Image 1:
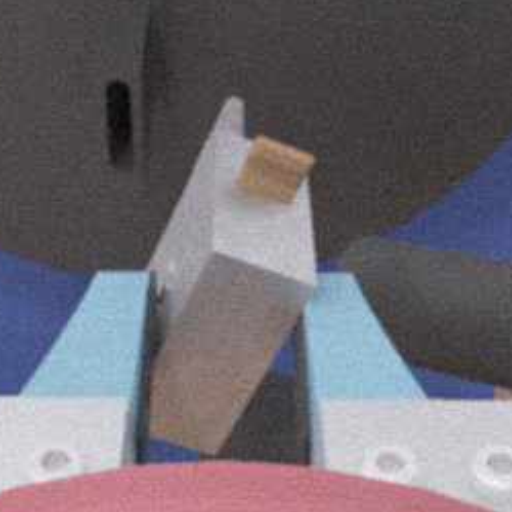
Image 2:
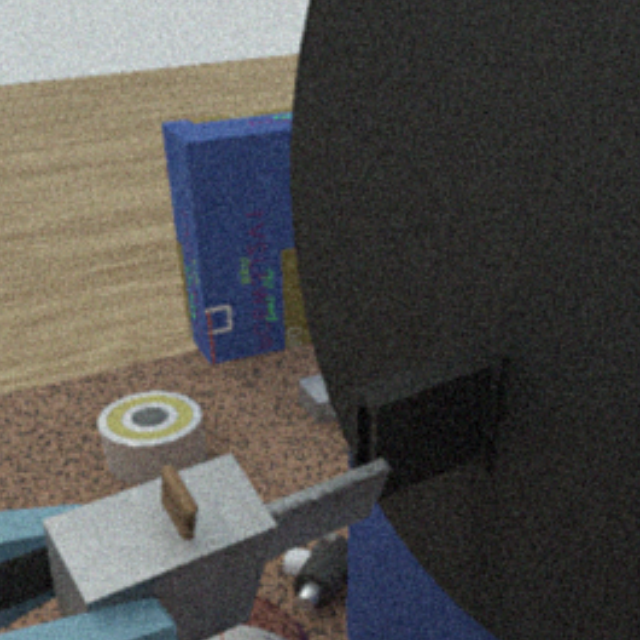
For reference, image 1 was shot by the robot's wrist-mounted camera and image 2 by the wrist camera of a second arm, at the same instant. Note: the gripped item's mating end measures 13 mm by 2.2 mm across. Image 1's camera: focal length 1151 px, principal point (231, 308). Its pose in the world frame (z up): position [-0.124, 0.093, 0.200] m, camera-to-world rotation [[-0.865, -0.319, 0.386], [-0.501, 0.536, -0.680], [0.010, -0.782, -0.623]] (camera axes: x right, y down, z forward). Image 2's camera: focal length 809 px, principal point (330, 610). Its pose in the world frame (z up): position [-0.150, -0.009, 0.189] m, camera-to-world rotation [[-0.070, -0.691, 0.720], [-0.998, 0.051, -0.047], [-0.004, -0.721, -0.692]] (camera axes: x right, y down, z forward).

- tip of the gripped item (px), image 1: (218, 136)
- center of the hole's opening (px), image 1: (119, 127)
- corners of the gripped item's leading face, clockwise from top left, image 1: (229, 96), (243, 101), (207, 175), (193, 170)
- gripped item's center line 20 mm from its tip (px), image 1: (216, 223)
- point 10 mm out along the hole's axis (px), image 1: (114, 165)
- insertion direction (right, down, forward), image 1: [0.00, -0.62, 0.78]
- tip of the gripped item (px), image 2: (375, 489)
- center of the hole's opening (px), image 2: (363, 447)
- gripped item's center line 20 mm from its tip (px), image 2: (251, 540)
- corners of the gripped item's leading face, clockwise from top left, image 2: (383, 457), (391, 469), (368, 518), (360, 507)
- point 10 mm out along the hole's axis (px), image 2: (310, 467)
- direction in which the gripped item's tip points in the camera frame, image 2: [0.83, -0.39, 0.40]
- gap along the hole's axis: 8 mm
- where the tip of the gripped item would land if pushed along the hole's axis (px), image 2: (419, 471)
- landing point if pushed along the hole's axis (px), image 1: (218, 107)

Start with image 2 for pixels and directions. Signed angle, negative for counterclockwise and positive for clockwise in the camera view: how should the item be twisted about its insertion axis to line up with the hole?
-23°

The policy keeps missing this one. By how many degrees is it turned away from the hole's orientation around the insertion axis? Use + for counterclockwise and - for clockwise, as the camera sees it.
-23°

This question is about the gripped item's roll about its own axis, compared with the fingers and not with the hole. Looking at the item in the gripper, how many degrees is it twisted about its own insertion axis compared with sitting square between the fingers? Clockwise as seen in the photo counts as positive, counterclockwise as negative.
23°

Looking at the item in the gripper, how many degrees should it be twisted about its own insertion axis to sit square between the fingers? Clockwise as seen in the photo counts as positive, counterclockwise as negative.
-23°

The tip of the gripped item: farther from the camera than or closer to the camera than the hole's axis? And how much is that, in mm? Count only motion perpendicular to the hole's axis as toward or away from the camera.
13 mm closer

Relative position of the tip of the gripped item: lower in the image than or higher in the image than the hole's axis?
lower

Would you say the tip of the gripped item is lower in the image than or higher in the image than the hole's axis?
lower

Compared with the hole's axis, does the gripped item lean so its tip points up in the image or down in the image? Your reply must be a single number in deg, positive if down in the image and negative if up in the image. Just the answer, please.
0
